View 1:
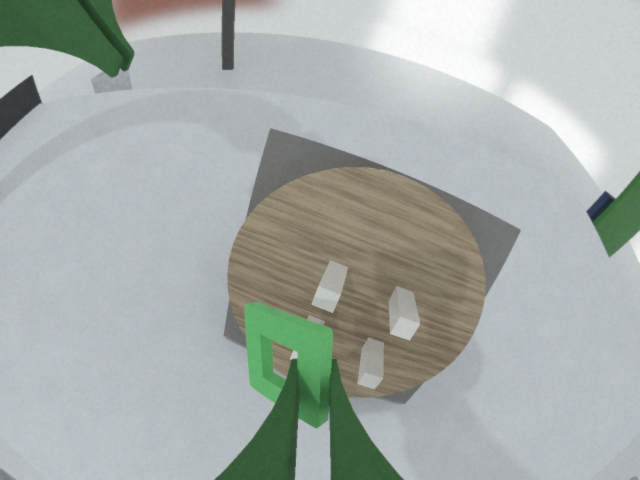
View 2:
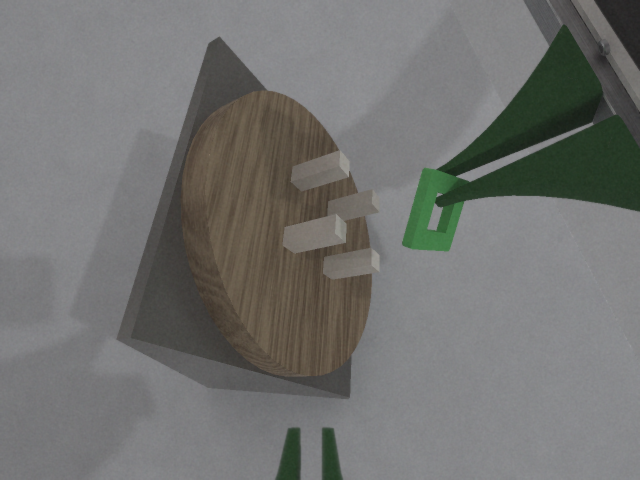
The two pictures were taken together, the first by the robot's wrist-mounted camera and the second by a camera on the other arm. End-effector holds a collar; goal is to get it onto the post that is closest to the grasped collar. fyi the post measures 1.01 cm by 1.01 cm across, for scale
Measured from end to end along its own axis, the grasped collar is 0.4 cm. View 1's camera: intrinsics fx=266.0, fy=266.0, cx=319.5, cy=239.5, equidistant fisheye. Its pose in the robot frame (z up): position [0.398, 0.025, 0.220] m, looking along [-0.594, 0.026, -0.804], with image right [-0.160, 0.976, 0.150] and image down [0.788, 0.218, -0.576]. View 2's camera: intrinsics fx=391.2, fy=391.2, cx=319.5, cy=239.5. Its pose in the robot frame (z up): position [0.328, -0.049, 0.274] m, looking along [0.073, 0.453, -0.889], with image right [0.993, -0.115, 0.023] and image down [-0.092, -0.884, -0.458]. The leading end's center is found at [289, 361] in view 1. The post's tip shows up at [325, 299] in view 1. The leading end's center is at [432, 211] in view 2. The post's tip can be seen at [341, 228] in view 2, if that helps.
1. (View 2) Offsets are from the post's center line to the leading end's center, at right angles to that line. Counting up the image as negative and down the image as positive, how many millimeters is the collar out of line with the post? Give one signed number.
+1.5 mm

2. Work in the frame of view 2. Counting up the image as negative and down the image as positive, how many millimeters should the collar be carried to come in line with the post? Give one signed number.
-1.5 mm

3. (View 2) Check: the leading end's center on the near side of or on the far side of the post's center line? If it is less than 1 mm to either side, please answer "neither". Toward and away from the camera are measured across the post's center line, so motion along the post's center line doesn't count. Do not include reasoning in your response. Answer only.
near side

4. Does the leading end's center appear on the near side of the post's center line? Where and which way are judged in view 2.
yes

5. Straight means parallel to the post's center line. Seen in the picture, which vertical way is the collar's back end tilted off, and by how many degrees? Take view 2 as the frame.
Down, 25°

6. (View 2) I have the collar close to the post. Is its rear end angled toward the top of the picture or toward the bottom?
Bottom
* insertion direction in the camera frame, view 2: [-0.85, 0.19, 0.50]
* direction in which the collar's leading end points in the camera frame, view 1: [0.64, -0.03, 0.77]

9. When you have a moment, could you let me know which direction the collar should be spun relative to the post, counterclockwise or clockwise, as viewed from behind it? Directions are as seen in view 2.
Clockwise

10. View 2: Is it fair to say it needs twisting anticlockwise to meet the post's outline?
No
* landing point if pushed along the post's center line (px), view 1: [320, 291]

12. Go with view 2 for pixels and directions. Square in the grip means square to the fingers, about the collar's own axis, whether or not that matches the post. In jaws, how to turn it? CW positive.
-2°

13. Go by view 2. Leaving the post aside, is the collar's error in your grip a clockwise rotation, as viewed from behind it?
Yes
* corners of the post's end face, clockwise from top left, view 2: [336, 213], [346, 223], [345, 242], [335, 233]
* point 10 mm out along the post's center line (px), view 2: [360, 223]

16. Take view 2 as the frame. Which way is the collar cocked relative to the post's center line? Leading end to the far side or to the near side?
far side
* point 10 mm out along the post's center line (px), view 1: [321, 312]
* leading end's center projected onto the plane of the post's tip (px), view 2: [337, 232]

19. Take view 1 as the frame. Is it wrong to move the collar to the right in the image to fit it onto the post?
No
